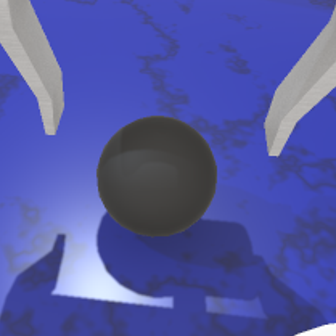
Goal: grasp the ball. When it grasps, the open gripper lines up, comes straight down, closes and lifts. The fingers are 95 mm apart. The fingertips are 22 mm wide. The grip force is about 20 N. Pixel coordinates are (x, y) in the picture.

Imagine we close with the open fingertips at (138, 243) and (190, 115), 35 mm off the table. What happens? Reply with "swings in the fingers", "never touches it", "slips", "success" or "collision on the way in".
success
